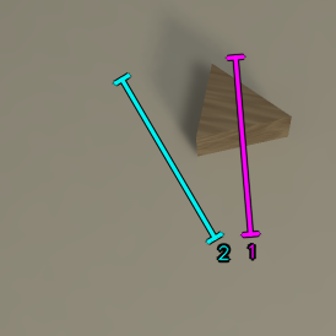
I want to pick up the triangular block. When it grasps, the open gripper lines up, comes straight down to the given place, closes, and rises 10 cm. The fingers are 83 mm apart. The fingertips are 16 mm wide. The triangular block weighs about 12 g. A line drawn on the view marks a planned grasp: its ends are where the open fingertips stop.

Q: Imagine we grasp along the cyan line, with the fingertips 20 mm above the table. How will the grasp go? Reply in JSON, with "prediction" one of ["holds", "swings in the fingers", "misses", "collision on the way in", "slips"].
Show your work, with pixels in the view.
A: Open fingertips: (121, 79) and (214, 237)
Way in: clear.
Between the pads: nothing. They close 6 mm to the side of it.
Answer: {"prediction": "misses"}
